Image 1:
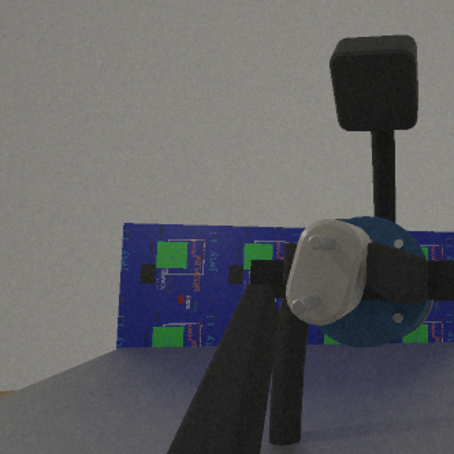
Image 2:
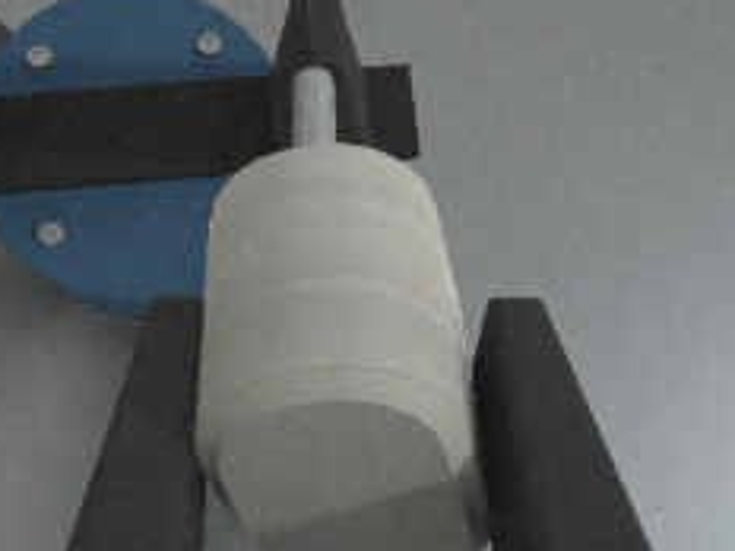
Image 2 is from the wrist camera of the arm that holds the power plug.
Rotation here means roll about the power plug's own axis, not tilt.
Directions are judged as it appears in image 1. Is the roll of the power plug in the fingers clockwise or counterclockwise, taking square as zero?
clockwise
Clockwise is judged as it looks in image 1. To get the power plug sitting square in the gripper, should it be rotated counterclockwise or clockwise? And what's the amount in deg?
counterclockwise, 15°
